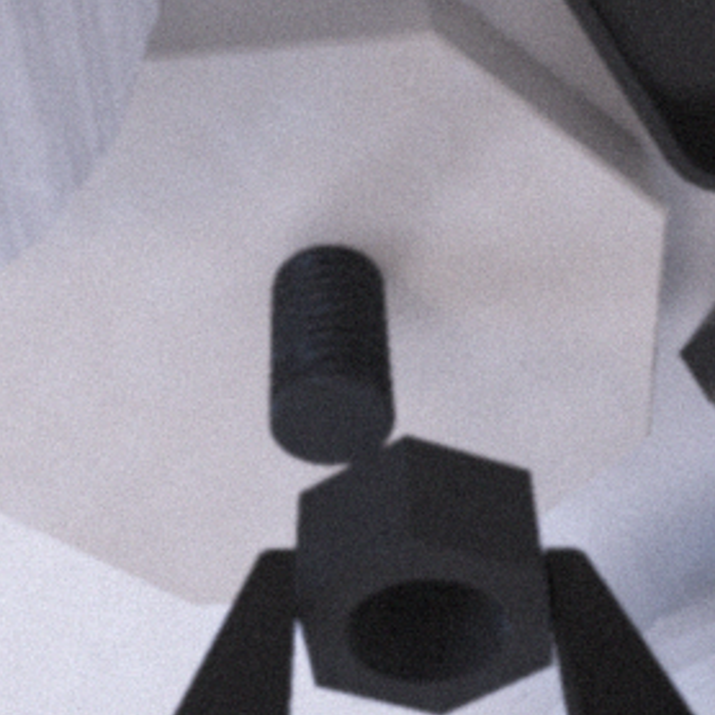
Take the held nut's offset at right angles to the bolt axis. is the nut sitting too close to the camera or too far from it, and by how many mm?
too far from the camera, 3 mm

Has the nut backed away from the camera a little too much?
Yes

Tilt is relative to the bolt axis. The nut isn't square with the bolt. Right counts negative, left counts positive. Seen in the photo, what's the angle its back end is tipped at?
3°

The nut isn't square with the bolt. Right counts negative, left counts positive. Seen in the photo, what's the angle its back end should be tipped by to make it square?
-3°

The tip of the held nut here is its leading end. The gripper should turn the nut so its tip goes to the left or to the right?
So the tip goes to the left.

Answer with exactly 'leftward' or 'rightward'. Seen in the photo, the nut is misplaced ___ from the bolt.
rightward

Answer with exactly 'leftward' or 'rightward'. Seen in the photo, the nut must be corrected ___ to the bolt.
leftward

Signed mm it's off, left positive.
-10 mm
